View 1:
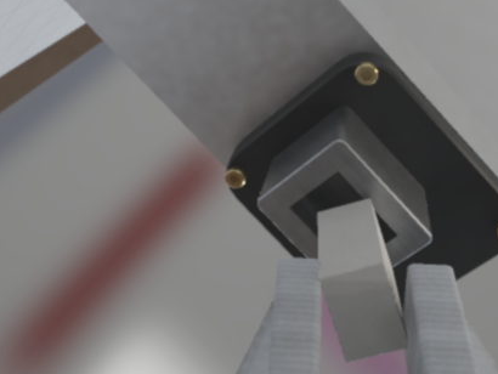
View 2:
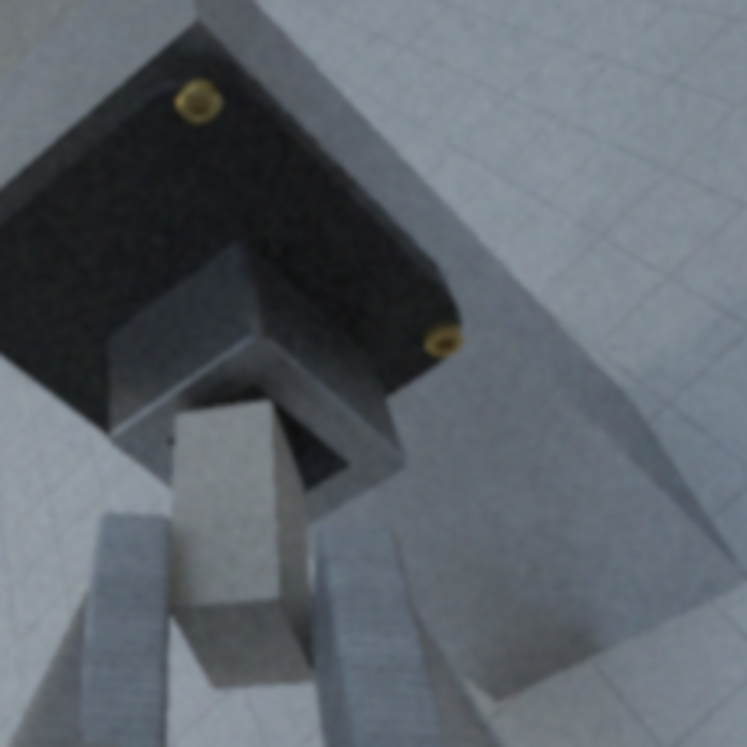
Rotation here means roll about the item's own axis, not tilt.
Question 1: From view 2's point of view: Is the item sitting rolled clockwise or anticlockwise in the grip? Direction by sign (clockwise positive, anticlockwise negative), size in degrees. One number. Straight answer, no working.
-18
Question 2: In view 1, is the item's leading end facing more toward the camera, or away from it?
away
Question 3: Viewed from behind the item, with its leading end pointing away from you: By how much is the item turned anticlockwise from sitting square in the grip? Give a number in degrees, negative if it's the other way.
18
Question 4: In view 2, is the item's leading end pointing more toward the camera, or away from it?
away
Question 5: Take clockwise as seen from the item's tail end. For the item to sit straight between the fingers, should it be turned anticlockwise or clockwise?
clockwise
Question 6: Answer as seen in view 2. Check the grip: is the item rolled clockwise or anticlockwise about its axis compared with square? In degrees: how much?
anticlockwise, 18 deg
